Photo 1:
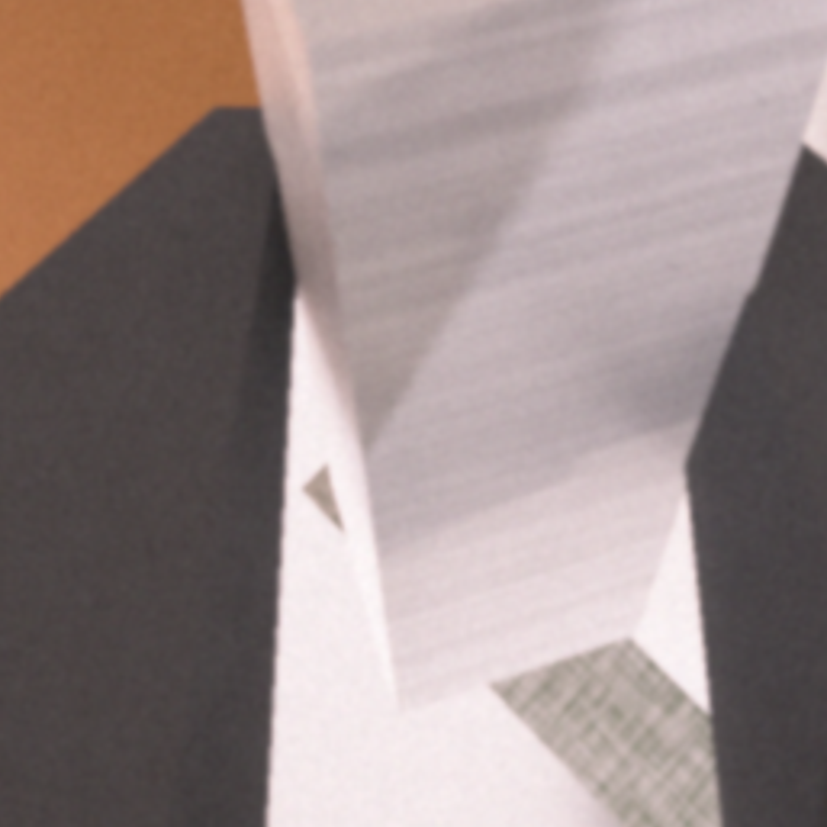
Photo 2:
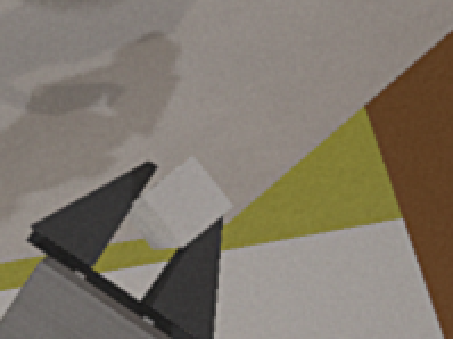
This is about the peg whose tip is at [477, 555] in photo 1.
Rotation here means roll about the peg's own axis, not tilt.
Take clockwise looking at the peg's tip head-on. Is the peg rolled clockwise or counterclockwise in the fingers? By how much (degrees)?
17° clockwise
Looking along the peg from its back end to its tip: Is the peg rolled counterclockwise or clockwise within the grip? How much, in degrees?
17° counterclockwise
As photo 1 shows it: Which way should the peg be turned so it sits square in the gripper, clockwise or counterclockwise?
Clockwise
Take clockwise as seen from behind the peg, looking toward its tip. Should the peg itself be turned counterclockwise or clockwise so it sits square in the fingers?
Clockwise
